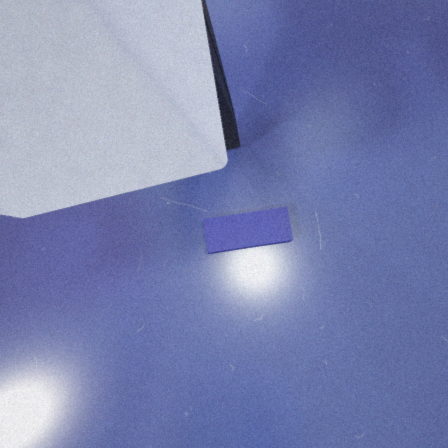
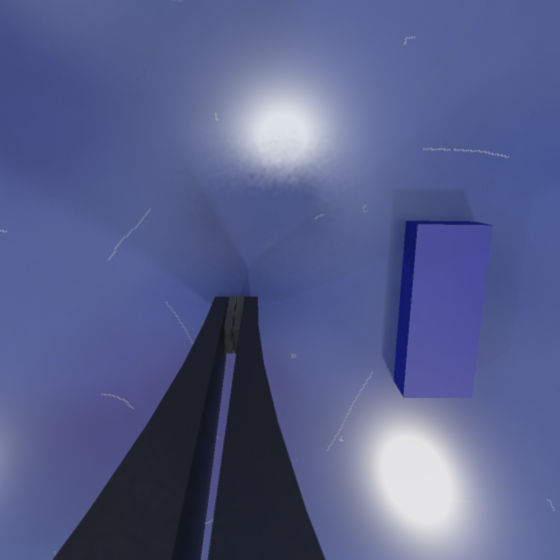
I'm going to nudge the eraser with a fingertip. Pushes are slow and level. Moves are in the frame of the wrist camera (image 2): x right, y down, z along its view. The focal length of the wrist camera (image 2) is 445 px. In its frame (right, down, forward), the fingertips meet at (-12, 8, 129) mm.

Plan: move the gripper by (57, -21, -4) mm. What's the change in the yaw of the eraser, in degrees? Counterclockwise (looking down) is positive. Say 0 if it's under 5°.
-27
